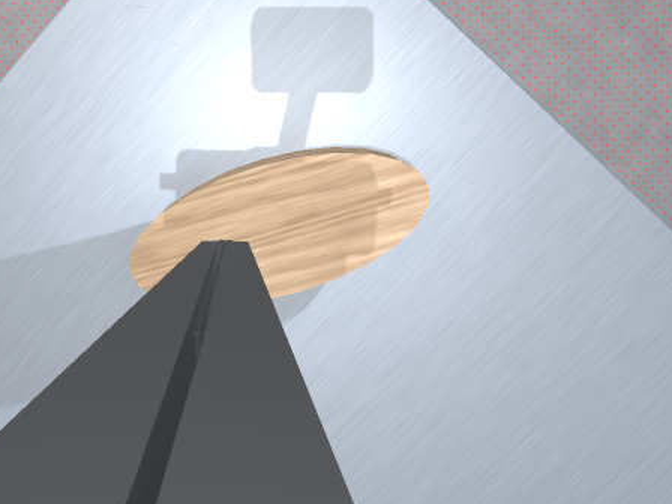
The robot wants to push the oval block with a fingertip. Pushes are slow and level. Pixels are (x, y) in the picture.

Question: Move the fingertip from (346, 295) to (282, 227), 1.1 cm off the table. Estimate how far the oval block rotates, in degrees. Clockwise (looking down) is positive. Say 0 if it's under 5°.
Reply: 0
